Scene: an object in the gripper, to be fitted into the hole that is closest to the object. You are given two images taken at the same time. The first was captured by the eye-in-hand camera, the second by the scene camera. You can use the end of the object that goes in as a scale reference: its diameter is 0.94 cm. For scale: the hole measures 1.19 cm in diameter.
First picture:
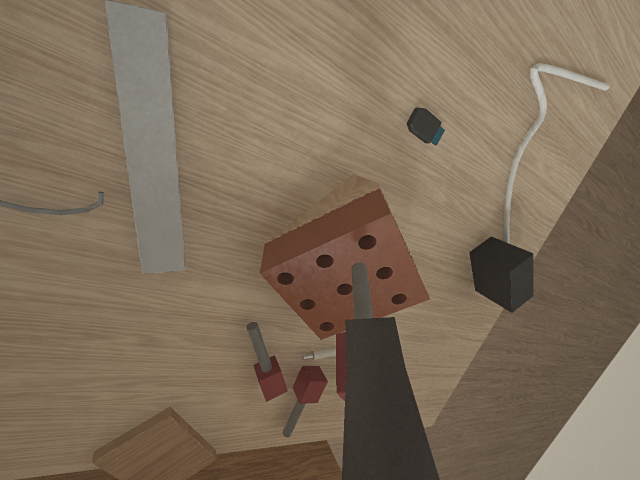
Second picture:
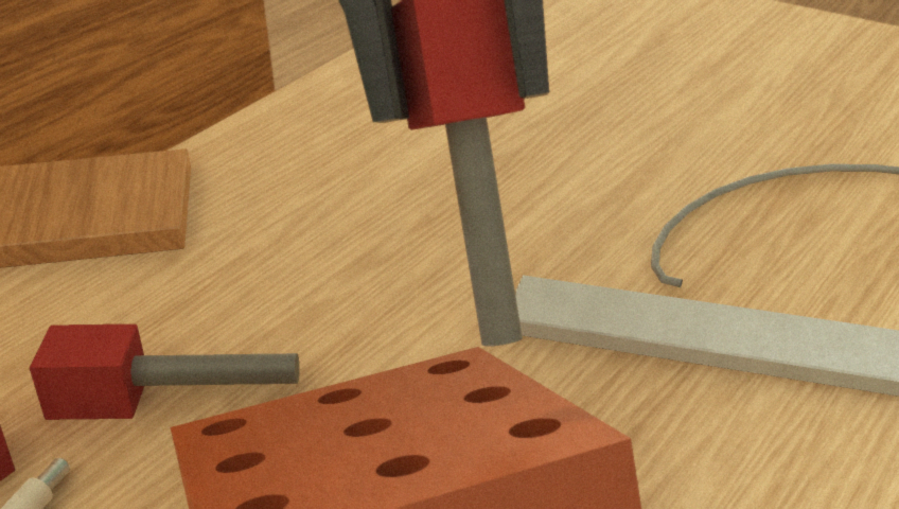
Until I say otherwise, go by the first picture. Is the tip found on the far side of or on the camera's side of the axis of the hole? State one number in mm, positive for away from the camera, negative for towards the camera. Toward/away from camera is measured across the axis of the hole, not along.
3
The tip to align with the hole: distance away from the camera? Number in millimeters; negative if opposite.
-3
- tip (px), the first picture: x=359, y=268
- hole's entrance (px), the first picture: x=367, y=242
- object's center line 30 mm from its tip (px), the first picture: x=362, y=306
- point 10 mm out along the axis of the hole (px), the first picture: x=370, y=252
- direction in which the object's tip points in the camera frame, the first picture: [0.04, -0.60, 0.80]
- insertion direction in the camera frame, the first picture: [-0.05, -0.60, 0.80]
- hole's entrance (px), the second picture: x=534, y=427
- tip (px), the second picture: x=502, y=341
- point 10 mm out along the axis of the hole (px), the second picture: x=527, y=385
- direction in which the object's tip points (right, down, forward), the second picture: [0.17, 0.98, 0.10]
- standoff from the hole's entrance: 19 mm
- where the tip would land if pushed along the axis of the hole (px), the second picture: x=515, y=418
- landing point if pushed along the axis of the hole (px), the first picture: x=354, y=249
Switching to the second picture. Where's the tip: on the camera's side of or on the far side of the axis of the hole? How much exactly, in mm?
far side, 9 mm
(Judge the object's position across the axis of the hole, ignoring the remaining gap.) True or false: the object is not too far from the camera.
False
